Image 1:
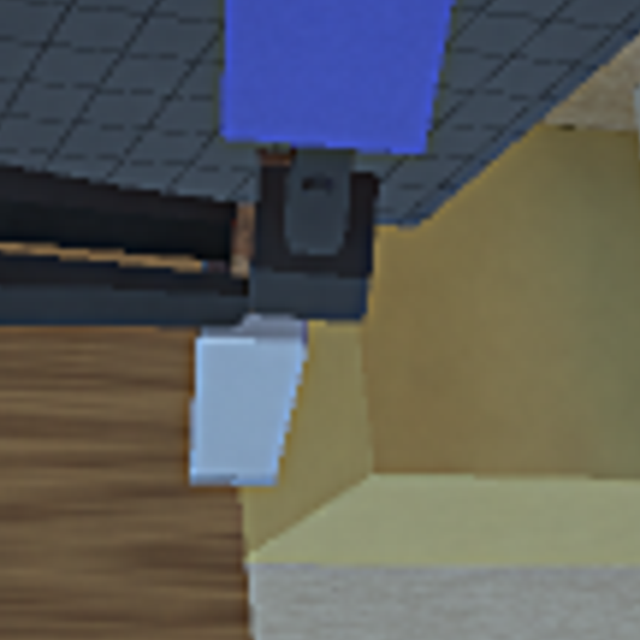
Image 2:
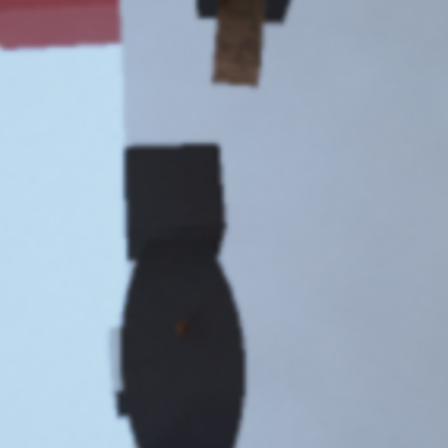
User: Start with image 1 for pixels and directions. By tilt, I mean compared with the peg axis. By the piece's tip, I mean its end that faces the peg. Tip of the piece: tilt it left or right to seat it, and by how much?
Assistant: Left by 3°
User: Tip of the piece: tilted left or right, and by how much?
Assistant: Right by 3°
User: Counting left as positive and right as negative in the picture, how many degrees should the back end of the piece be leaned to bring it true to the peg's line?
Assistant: -3°
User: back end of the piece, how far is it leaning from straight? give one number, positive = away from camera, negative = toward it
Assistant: +8°
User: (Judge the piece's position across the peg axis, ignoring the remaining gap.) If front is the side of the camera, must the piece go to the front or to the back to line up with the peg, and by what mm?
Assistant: To the back, 7.1 mm.
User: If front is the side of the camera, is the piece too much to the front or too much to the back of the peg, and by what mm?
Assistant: Too much to the front, 7.1 mm.
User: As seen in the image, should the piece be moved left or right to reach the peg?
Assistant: Left
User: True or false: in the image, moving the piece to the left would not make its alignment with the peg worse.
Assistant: True
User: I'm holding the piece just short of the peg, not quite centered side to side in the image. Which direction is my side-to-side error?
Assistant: Rightward.
